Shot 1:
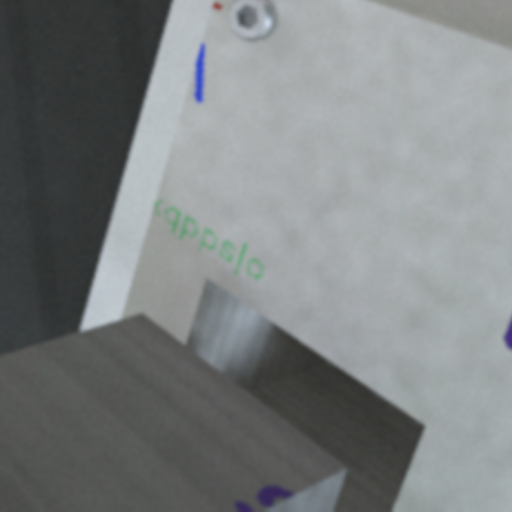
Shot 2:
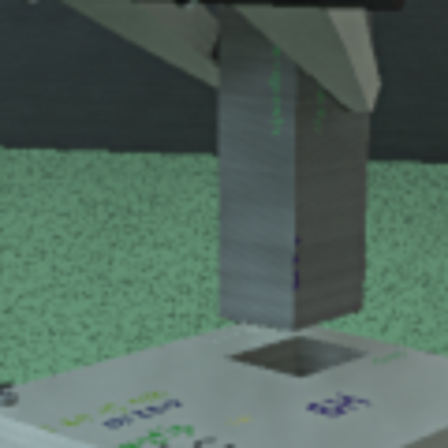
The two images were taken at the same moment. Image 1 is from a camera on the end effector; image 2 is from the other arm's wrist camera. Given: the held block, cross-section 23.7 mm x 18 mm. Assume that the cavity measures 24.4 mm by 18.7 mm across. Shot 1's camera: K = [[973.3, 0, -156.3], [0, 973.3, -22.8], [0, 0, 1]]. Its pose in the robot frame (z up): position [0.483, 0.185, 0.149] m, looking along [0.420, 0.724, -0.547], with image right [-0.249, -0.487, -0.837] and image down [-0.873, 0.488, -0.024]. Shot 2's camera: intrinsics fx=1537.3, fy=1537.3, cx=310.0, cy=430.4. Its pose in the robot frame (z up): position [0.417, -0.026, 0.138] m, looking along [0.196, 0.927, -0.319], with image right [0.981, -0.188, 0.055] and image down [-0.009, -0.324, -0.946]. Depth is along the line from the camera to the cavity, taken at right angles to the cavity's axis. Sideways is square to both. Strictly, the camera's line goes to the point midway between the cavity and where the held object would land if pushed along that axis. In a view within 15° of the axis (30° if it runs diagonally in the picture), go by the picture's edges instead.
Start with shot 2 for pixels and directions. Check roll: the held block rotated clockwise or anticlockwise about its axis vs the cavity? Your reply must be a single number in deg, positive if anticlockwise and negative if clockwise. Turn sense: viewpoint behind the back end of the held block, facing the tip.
0
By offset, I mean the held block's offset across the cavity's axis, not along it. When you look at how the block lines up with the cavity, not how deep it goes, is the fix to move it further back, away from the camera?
No
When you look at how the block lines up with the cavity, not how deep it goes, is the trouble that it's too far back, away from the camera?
Yes
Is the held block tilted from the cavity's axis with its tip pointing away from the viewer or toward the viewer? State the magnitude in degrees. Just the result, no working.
1° toward
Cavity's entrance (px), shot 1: (278, 422)
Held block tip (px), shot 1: (213, 456)
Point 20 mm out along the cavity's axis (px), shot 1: (148, 471)
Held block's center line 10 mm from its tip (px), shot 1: (146, 486)
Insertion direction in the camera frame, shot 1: [0.84, 0.02, 0.55]
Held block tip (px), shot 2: (292, 315)
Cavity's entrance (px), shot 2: (299, 355)
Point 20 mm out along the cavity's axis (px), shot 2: (305, 255)
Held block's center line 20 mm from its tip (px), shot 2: (293, 213)
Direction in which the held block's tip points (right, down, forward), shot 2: [-0.02, 0.96, 0.30]
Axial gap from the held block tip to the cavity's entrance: 7 mm
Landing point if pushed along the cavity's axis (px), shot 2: (290, 350)
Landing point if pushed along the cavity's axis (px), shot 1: (257, 439)
